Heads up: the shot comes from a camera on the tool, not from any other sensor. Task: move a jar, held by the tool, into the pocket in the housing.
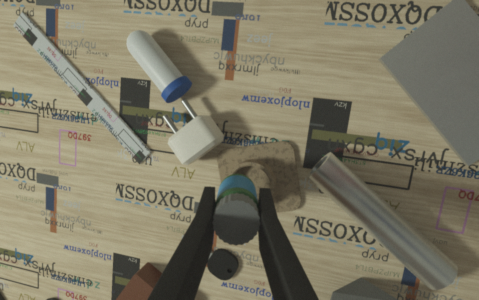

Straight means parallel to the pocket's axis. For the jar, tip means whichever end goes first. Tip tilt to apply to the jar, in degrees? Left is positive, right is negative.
-12°
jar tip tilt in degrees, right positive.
-12
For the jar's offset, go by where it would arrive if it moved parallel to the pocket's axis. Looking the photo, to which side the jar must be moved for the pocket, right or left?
Right
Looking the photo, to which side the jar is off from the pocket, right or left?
Left
